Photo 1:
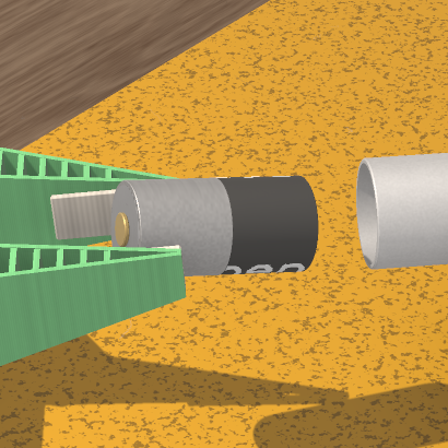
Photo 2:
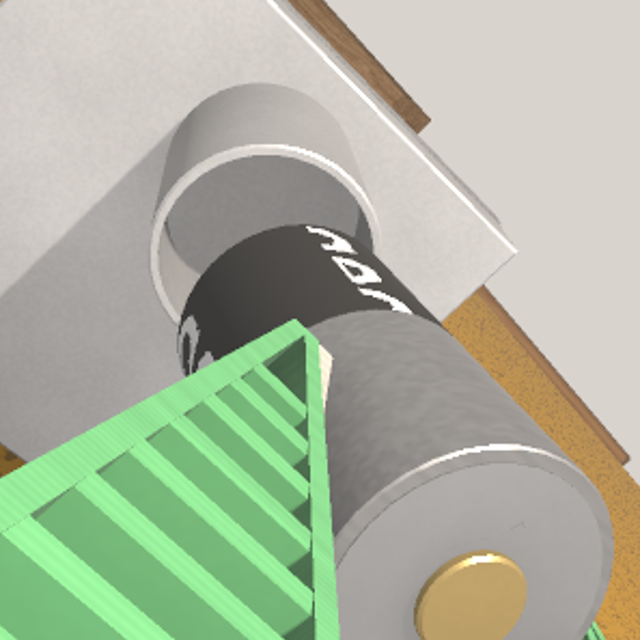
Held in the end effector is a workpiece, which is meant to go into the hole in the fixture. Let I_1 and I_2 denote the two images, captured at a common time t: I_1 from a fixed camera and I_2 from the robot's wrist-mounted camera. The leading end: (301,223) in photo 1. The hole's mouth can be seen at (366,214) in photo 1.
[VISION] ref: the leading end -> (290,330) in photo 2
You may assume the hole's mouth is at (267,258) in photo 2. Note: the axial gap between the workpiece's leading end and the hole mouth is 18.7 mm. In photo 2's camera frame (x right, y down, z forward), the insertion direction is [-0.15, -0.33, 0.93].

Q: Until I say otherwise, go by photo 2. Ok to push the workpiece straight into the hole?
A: Not yet. Swing the workpiece's rear end 13 degrees left and 2 degrees towards the camera, pivoting on its leading end. Shift the workpiece 0.0020 m left and 0.0021 m towards the camera. Then slide it straight in.
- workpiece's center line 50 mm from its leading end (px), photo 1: (124,229)
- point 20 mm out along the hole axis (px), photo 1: (294,218)
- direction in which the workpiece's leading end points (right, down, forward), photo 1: [0.93, -0.04, 0.36]
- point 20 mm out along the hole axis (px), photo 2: (271,319)
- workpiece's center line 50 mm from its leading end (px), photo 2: (467,599)
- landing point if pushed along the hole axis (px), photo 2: (284,272)
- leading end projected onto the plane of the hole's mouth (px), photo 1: (368,218)
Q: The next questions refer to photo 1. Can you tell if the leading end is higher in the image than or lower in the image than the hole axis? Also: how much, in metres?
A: lower, 0.0014 m
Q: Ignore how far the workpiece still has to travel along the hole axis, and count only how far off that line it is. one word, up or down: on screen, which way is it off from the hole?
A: down
